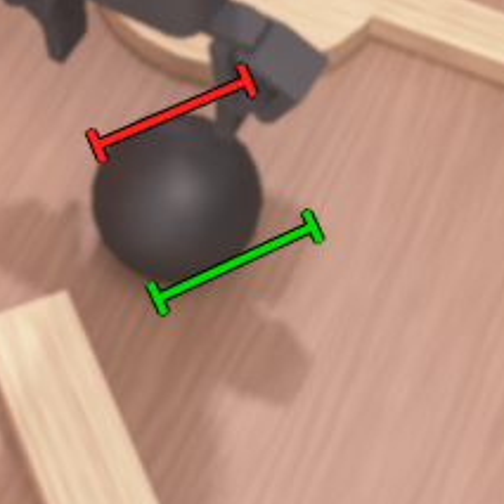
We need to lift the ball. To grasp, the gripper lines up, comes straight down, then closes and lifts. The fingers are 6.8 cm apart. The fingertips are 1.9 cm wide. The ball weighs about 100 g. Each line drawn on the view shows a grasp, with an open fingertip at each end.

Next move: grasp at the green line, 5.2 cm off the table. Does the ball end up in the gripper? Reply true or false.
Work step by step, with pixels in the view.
Open fingertips: [157, 298] and [312, 226]
Way in: clear.
Between the pads: nothing. They close 0.7 cm to the side of it.
Answer: false
